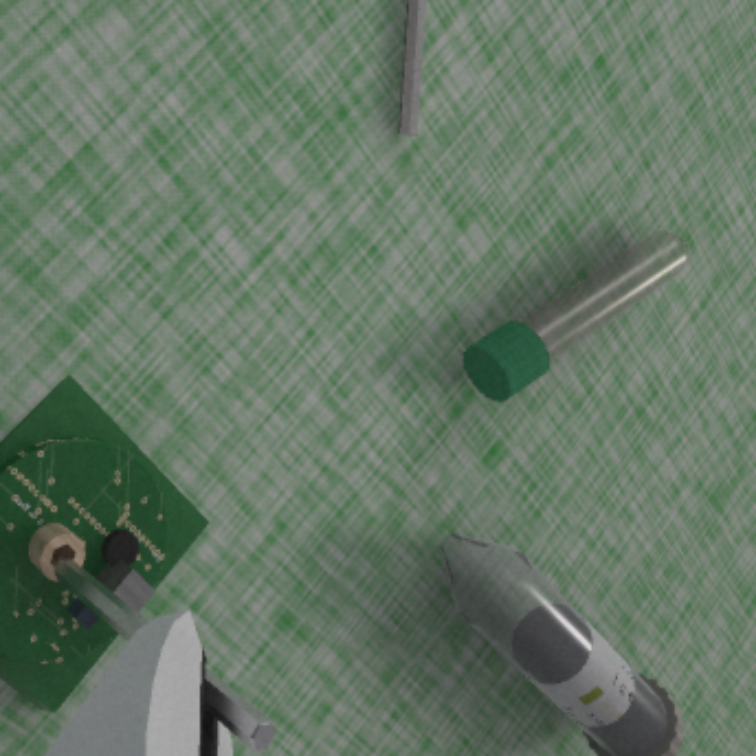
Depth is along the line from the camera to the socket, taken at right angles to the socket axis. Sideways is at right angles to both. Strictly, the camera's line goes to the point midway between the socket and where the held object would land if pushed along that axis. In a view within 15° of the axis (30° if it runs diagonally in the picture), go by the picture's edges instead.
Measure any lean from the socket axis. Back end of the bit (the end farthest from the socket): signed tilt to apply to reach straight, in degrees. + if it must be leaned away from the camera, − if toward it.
-3°

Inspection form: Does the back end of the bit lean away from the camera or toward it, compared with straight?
The back end leans 3° away from the camera.

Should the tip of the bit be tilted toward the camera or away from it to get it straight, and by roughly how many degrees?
Away from the camera, 3°

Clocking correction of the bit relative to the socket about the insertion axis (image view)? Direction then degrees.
CCW 24 deg

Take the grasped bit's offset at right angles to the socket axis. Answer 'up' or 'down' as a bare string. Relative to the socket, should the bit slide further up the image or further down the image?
up

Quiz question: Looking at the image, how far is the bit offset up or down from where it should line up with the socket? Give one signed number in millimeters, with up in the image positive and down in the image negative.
-1.5 mm
